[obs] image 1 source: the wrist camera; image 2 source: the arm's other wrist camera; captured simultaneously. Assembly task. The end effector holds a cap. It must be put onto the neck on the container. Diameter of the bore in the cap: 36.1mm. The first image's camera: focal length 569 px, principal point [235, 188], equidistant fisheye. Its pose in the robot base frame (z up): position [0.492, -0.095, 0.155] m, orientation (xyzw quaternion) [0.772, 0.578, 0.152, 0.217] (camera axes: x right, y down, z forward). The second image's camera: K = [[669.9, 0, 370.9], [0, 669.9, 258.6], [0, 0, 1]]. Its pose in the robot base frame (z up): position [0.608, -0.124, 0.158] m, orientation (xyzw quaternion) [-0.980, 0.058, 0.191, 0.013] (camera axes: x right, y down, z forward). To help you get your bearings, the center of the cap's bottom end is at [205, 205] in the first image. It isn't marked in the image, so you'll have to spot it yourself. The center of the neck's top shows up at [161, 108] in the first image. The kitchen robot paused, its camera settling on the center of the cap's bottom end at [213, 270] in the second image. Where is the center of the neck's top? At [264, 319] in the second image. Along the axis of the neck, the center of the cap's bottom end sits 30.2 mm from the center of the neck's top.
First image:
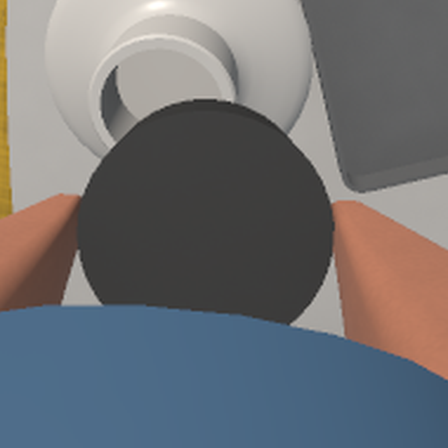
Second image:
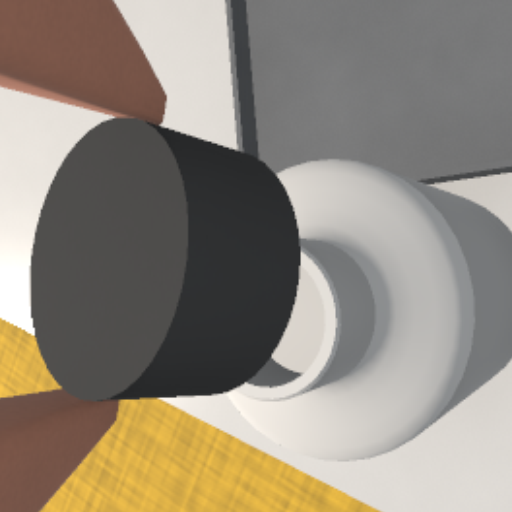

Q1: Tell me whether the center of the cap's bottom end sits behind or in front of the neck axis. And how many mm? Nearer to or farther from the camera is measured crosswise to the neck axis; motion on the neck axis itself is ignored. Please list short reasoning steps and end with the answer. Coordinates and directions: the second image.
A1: The second image: leading end at [213, 270], neck at [264, 319]
The first image: leading end at [205, 205], neck at [161, 108]
Let g be the gap along the axis, d the offset away from the second image's camera, and s the offset downward in the second image
s ≈ -9.6 mm
In the second image it looks 7.0 mm out along the axis: 0.52 g + 0.85 d + 0.06 s = 7.0
In the first image it looks 14.2 mm out along the axis: 0.41 g - 0.74 d + 0.54 s = 14.2
Solving: g = 30.1 mm, d = -9.5 mm
So: in front, 9.5 mm

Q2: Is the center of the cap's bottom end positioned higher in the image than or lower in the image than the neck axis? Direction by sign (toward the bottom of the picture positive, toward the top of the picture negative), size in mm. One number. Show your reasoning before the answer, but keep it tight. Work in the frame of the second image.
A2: Leading end at [213, 270], neck at [264, 319]
Gap along the axis ≈ 30.2 mm
Pushed straight on, it lands at [301, 269]
Its miss has a component of 46.7 px toward the top of the picture
Scale that way ≈ 4.85 px/mm
Offset = 46.7 / 4.85 = 9.6 mm
So: -9.6

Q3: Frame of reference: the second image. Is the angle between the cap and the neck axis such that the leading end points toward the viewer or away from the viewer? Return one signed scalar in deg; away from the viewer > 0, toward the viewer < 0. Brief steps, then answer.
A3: Leading end at [213, 270]
10 mm back along its center line: [160, 264]
If it were straight, that would be at [173, 271]
The difference has a component of 14.1 px away from the viewer
At about 5.45 px/mm, that's 14.1 / 5.45 = 2.6 mm
Its tail end leans asin(2.6 / 10) = 15° that way, so its leading end points toward the viewer
So: -15

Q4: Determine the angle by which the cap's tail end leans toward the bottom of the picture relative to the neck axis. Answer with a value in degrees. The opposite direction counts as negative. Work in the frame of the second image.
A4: -8

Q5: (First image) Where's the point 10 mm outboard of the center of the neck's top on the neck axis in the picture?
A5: [154, 126]

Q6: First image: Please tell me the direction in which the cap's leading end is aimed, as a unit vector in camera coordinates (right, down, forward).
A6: [-0.05, -0.24, 0.97]

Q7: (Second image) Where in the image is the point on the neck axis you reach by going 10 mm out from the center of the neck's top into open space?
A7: [237, 323]

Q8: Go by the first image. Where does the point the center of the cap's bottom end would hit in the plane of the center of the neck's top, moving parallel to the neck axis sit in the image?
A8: [213, 135]

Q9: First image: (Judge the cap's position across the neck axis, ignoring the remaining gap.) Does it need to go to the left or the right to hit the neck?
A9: left

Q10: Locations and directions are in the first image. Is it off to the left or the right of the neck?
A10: right
